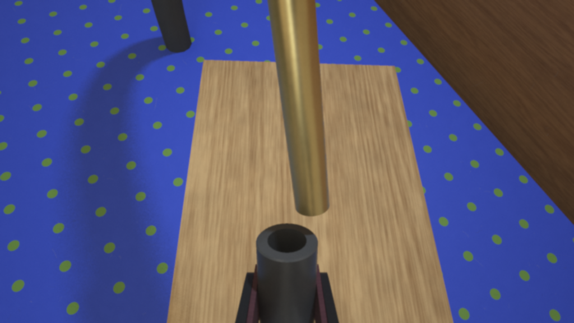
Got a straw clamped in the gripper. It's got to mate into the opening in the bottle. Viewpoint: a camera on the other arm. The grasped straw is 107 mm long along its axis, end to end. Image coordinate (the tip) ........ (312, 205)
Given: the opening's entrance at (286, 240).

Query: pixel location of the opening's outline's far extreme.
(287, 228)
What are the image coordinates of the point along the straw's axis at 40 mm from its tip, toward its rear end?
(296, 53)
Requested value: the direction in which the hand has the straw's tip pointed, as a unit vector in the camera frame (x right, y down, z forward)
[0.12, 0.87, 0.48]
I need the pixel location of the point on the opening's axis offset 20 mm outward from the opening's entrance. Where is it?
(286, 171)
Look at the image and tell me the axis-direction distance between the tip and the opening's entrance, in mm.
7 mm
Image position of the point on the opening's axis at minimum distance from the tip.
(286, 217)
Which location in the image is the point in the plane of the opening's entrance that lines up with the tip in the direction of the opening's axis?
(311, 227)
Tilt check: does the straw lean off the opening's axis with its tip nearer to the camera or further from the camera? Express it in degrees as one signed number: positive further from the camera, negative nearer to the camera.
+6
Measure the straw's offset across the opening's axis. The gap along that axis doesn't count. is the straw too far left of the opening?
no
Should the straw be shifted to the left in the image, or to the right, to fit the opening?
It should be shifted to the left.
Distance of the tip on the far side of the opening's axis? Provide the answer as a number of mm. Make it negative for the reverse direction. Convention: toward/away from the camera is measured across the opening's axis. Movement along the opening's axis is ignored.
+6
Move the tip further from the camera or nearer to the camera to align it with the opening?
nearer
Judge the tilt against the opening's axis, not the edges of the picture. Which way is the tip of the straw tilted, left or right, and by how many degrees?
Right, 7 degrees
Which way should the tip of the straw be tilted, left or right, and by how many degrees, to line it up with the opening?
Left, 7 degrees
